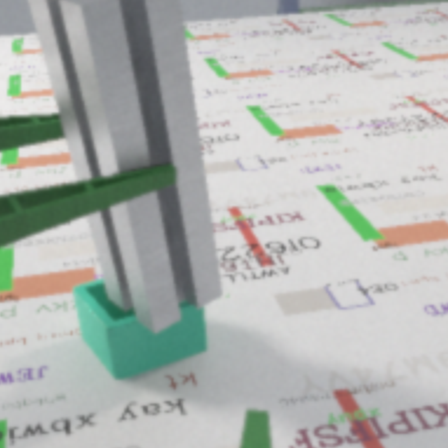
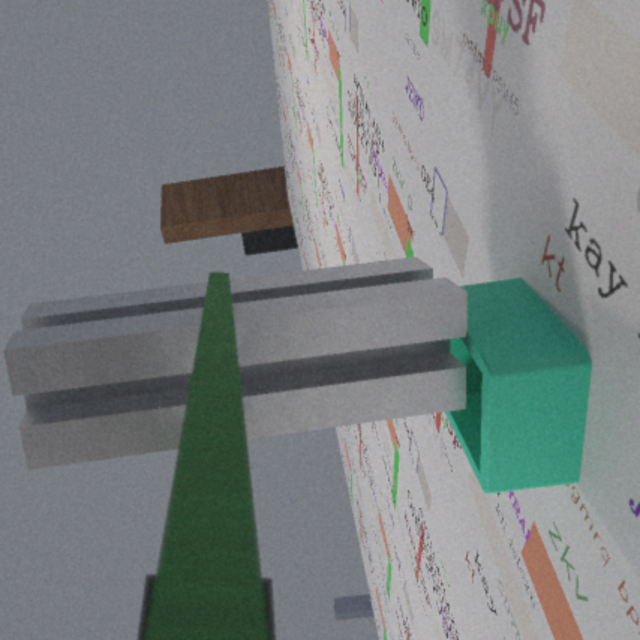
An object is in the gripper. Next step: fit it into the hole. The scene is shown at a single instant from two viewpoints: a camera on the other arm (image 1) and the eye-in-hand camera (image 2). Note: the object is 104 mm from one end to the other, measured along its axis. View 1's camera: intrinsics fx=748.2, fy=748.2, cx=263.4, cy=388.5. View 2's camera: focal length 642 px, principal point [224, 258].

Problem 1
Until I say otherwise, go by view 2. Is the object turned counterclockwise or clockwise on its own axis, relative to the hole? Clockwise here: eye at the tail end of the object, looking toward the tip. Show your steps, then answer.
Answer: Across its tip, its midline runs from [439, 272] to [439, 380]
Matched to the hole, that would run from [443, 276] to [435, 376]
So it's rolled about 9° counterclockwise
=> Counterclockwise
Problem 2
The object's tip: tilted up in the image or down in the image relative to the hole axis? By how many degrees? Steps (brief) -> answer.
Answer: Tip at [439, 328]
50 mm back along its center line: [247, 353]
If it were straight, that would be at [246, 354]
The difference has a component of 0.3 px down in the image
At about 3.94 px/mm, that's 0.3 / 3.94 = 0.1 mm
Its tail end leans asin(0.1 / 50) = 0° that way
=> 0 deg
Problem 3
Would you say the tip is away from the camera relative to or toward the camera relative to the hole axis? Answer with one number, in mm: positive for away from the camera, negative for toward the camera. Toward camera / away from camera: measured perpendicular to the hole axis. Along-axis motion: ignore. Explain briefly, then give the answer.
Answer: View 2: tip at [439, 328], hole at [459, 386]
View 1: tip at [165, 297], hole at [136, 292]
Let g be the gap along the axis, d the offset away from view 2's camera, and s the offset downward in view 2
s ≈ -15.3 mm
In view 2 it looks 1.9 mm out along the axis: 0.97 g + 0.25 d + 0.01 s = 1.9
In view 1 it looks 10.0 mm across the axis (right is positive): 0.56 d - 0.83 s = 10.0
Solving: g = 3.4 mm, d = -4.8 mm
=> -4.8
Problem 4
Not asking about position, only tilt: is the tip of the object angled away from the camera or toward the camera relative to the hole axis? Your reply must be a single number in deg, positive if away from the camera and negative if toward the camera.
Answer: 8
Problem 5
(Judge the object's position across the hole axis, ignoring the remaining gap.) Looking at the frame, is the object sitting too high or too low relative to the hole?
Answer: Too high
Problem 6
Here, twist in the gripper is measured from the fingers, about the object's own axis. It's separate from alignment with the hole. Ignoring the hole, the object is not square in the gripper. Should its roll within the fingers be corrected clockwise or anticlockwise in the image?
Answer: Clockwise
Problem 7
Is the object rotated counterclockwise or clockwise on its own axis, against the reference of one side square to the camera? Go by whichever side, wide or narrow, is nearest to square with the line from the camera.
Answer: Clockwise
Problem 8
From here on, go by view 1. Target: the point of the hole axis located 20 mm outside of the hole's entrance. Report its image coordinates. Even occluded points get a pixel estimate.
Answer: [129, 243]
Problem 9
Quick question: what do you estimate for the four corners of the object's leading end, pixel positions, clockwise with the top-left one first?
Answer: [108, 298], [174, 264], [223, 295], [155, 333]
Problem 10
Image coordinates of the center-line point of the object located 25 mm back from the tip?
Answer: [153, 237]
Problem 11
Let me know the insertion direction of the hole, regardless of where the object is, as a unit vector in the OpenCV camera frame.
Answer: [0.03, 0.81, 0.58]
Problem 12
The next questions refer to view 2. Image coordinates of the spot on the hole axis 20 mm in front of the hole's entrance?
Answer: [382, 396]
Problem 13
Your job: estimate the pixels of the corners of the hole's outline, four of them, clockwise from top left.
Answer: [440, 306], [482, 373], [480, 474], [441, 396]
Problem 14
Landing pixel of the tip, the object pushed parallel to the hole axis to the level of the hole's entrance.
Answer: [452, 326]
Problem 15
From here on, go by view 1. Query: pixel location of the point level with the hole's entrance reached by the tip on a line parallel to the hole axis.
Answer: [166, 305]
